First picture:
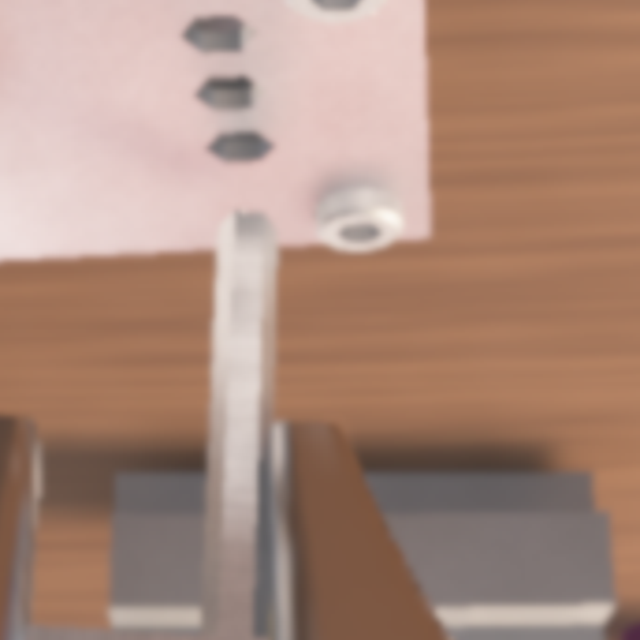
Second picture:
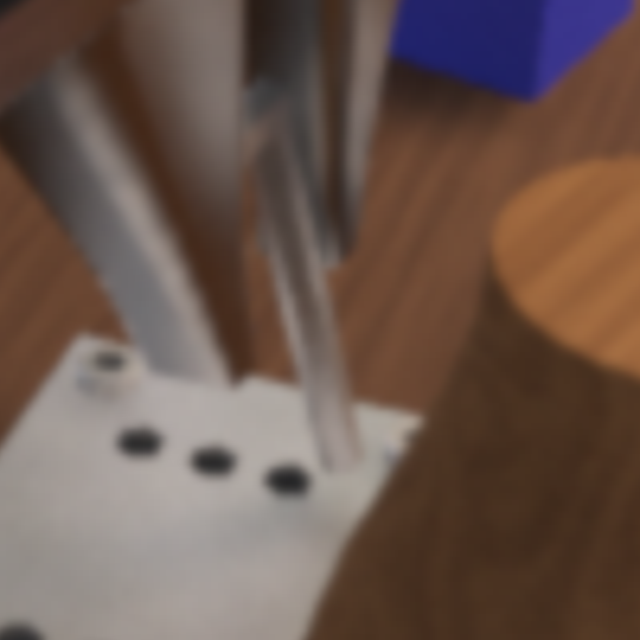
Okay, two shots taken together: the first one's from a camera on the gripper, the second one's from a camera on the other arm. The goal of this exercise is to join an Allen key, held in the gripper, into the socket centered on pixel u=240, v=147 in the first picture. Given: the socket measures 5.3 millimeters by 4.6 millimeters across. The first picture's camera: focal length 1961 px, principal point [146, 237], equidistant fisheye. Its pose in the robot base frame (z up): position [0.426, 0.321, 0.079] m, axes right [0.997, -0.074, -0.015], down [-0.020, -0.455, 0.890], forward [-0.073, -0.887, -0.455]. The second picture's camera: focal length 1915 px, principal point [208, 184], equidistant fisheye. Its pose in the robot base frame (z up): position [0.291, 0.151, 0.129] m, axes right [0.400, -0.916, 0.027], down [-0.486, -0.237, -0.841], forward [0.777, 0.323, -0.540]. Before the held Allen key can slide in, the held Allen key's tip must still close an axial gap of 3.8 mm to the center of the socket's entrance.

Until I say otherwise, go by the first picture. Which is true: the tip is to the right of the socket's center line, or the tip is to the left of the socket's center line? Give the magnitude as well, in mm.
Right, 0.5 mm
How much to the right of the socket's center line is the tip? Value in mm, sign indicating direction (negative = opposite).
0.5
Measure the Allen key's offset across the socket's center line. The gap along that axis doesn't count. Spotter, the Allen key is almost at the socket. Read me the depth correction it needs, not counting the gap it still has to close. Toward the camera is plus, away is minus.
+5.2 mm
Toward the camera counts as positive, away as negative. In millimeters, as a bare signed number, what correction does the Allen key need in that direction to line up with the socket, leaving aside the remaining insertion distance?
5.2
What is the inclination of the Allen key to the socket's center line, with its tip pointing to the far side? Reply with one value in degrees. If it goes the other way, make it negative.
15
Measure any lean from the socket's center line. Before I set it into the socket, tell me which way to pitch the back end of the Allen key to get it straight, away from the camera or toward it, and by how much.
Away from the camera by 15°
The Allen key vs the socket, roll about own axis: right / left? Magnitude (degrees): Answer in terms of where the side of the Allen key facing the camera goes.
Hard to tell from this view: somewhere between 9 degrees left and 21 degrees right. A closer look or another angle would help.
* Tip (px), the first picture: [248, 225]
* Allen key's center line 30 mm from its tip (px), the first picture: [236, 566]
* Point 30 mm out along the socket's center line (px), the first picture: [242, 538]
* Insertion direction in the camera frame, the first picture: [0.02, -0.89, 0.46]
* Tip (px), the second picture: [343, 463]
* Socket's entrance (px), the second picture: [288, 480]
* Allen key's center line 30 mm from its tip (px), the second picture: [278, 188]
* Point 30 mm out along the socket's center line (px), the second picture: [306, 220]
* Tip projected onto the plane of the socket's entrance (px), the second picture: [340, 493]
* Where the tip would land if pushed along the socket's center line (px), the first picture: [247, 181]
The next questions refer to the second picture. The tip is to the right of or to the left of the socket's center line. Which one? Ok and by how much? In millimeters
Right, 5.1 mm
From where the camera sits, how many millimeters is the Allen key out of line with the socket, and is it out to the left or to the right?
5.1 mm, to the right
